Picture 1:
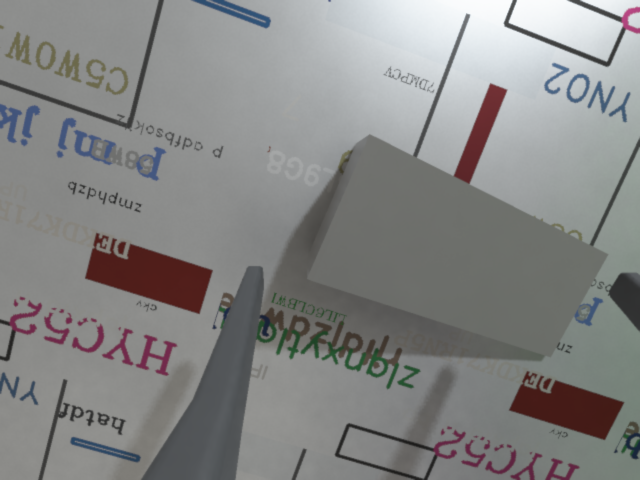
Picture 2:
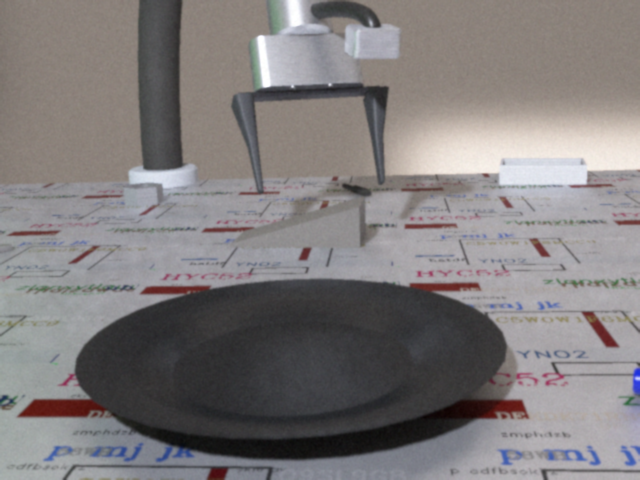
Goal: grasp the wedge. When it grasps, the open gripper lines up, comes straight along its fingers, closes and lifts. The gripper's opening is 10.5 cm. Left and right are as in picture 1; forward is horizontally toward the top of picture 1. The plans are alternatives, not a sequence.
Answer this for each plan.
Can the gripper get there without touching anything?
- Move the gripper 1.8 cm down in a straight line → Yes.
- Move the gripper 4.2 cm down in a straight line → No.
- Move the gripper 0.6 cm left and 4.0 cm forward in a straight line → Yes.
